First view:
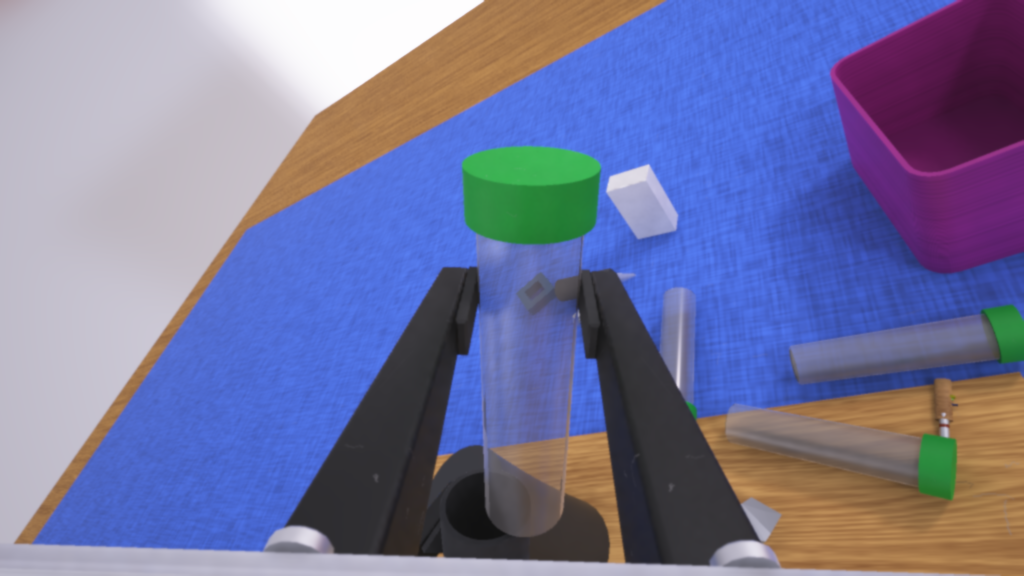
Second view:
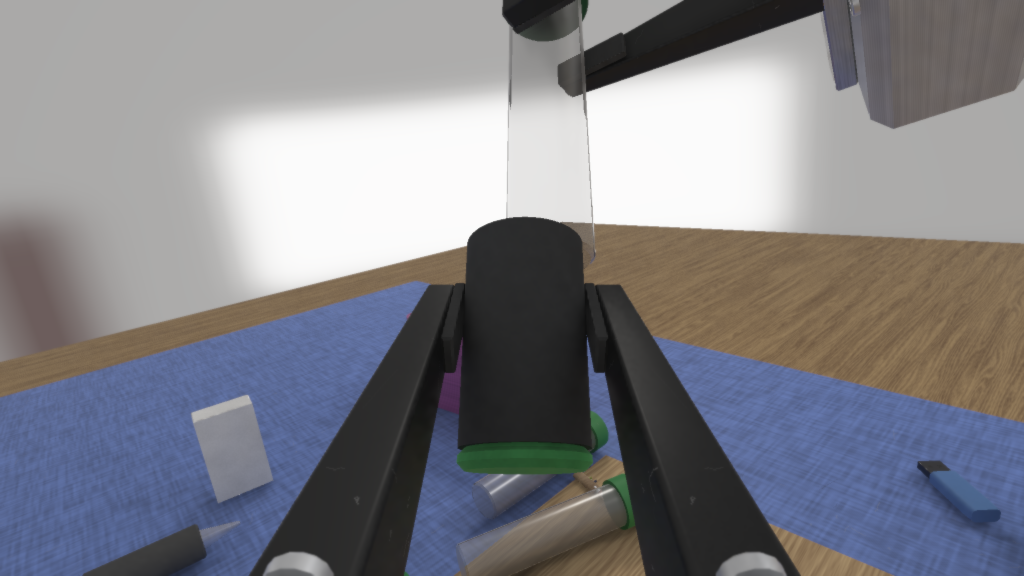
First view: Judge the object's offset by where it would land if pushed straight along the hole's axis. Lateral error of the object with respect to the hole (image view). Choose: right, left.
Right

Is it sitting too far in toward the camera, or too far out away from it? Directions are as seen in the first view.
Too far in toward the camera
